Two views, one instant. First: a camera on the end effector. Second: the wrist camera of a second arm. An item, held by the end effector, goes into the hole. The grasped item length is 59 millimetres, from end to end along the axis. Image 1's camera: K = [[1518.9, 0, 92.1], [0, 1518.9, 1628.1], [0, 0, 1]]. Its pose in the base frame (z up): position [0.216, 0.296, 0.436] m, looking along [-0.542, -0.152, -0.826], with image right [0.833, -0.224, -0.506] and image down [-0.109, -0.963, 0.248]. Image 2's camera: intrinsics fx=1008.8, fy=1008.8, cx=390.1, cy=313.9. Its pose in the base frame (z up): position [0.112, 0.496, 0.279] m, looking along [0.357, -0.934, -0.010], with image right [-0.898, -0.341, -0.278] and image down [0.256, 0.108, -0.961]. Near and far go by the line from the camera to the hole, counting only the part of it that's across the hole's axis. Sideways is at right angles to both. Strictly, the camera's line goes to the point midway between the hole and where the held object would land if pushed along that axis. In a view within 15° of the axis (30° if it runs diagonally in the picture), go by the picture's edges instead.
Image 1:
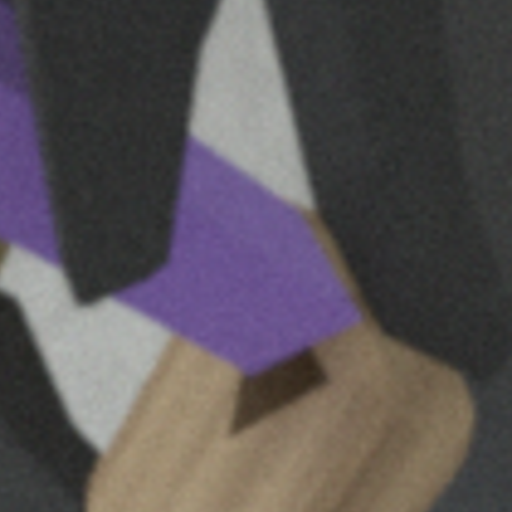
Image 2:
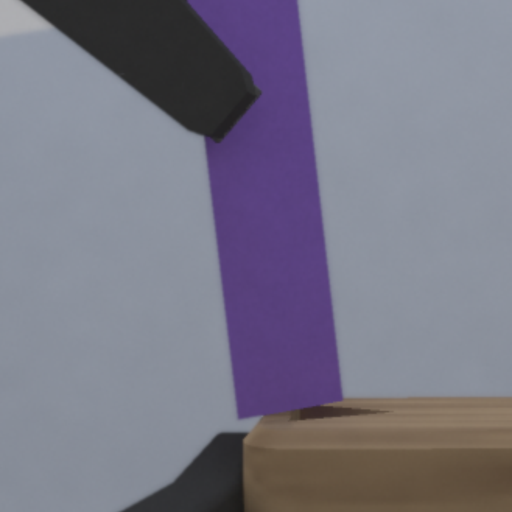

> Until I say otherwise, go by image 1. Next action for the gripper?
Swing the item's rear end 6 degrees down in the image and 3 degrees farther from the camera, pivoting on its tip. Move the item 5 mm down in the image and 2 mm farther from the camera. Then push it straight in.
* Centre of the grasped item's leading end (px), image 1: (302, 302)
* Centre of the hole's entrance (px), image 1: (273, 365)
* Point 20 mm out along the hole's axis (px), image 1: (137, 320)
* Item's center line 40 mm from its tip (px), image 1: (25, 126)
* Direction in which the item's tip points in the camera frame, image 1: [0.64, -0.28, 0.72]
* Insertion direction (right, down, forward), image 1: [0.70, -0.32, 0.64]
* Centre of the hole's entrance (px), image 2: (328, 411)
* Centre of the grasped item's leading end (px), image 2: (279, 407)
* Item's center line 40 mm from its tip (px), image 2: (237, 55)
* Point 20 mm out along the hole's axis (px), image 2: (327, 237)
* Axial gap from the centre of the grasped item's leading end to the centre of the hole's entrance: 1 mm
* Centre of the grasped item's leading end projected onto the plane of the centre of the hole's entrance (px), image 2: (279, 412)
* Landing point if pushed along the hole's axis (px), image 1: (305, 304)

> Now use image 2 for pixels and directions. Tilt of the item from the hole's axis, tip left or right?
Right

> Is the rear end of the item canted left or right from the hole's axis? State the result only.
Left
